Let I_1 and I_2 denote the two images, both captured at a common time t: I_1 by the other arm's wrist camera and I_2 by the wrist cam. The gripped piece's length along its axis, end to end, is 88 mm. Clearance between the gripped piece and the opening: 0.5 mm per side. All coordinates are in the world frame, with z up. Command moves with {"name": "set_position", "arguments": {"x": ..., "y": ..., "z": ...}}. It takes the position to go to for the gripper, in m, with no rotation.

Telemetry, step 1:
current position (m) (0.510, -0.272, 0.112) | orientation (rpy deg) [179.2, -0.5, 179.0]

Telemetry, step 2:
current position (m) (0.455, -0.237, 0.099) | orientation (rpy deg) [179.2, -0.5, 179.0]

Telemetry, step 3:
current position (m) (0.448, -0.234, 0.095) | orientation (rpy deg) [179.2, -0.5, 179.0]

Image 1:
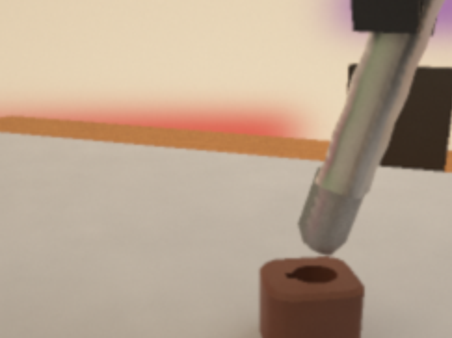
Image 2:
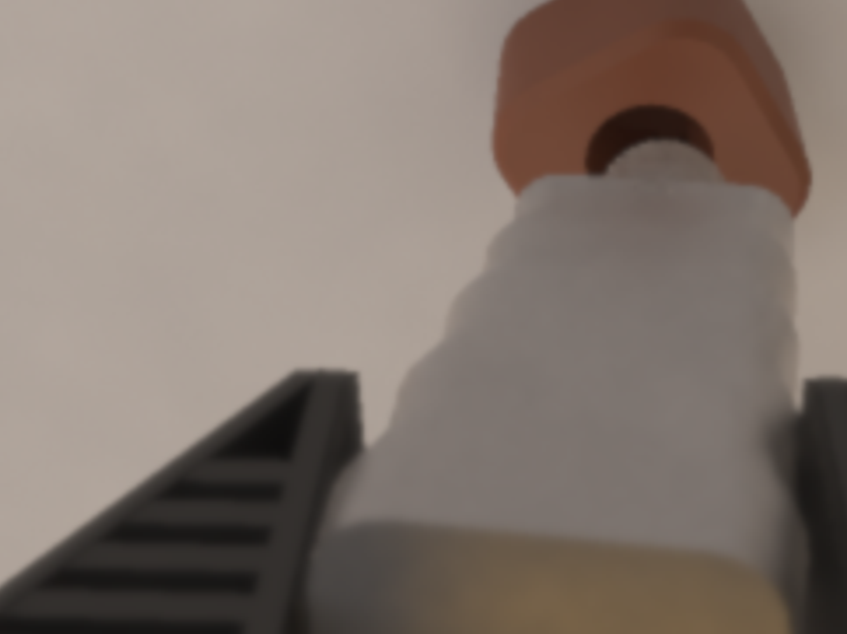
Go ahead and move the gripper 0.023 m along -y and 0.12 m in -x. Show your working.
Now at (0.448, -0.234, 0.095)
Move by (-0.120, -0.023, 0.000)
x: 0.448 - 0.120 = 0.328
y: -0.234 - 0.023 = -0.257
z: 0.095 + 0.000 = 0.095
Answer: {"name": "set_position", "arguments": {"x": 0.328, "y": -0.257, "z": 0.095}}

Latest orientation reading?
[179.2, -0.5, 179.0]

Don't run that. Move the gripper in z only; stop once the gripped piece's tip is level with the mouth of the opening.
{"name": "set_position", "arguments": {"x": 0.448, "y": -0.234, "z": 0.086}}

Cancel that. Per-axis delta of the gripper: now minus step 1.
(-0.062, 0.038, -0.017)
